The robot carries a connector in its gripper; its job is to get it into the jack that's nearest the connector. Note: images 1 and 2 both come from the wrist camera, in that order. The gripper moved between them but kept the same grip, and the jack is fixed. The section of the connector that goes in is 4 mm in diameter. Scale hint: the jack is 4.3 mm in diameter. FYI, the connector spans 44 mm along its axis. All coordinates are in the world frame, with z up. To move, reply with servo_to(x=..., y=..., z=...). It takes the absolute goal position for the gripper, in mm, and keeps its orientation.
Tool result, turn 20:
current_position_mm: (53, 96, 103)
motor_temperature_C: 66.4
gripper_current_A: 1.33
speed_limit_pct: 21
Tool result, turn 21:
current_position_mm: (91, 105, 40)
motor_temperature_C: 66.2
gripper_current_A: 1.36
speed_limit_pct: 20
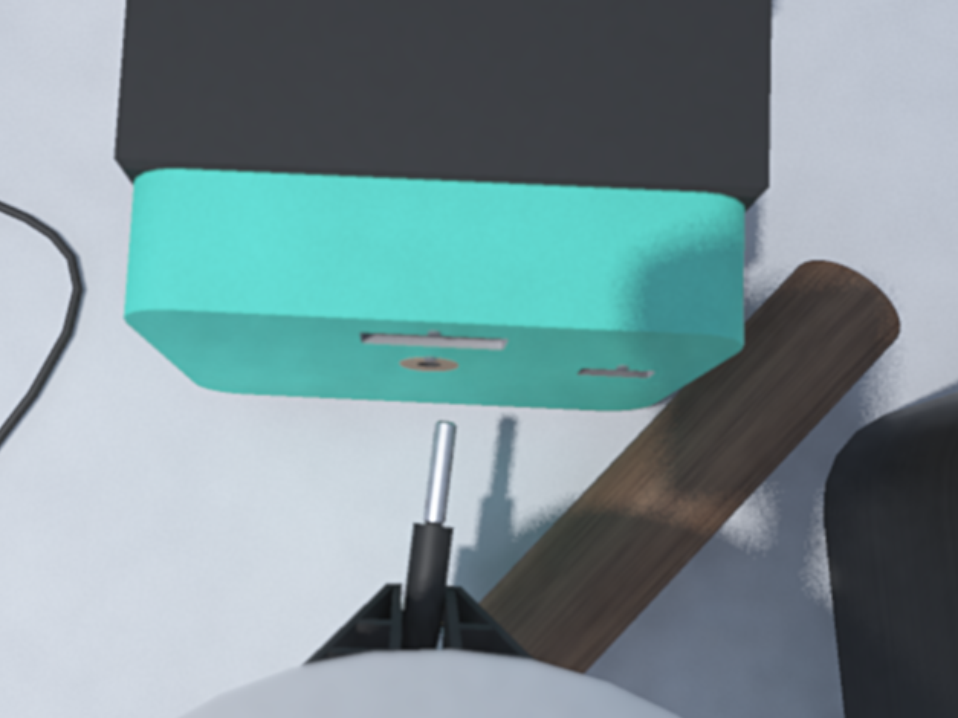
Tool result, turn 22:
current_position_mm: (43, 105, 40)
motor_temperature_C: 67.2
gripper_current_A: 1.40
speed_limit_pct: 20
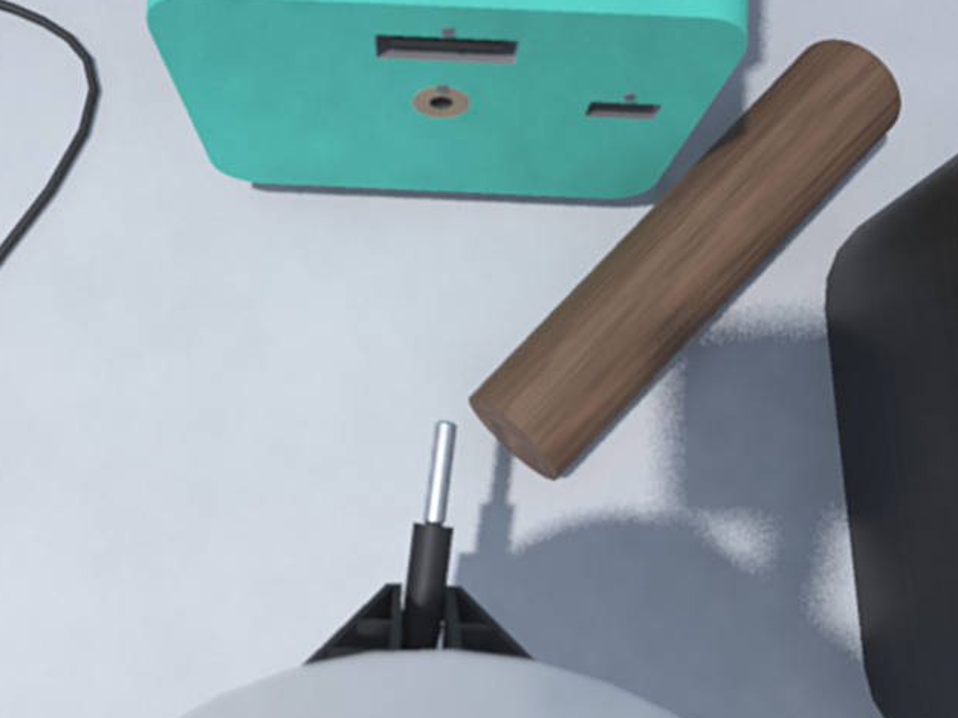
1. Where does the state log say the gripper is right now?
(43, 105, 40)
